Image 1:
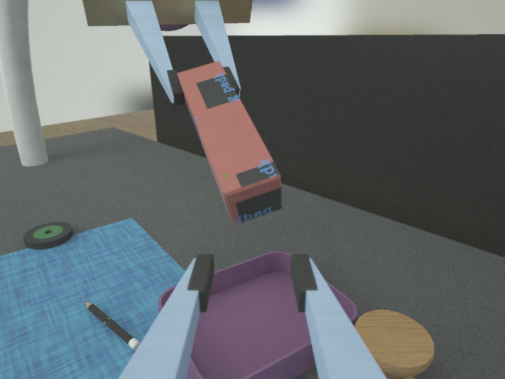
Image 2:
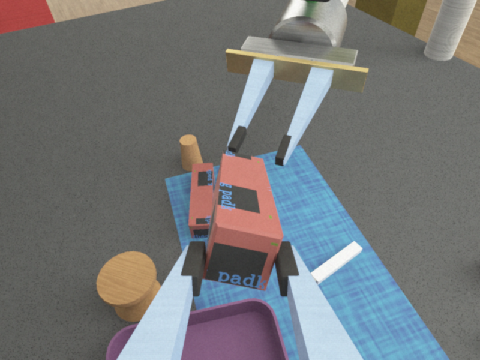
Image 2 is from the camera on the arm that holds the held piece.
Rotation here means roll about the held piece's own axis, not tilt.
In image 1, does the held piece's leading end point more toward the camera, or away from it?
toward

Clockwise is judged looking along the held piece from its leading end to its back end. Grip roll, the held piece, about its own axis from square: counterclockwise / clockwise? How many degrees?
counterclockwise, 13.8 degrees

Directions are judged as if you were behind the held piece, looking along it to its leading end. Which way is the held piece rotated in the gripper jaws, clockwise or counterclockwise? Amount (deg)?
clockwise, 13.8 degrees
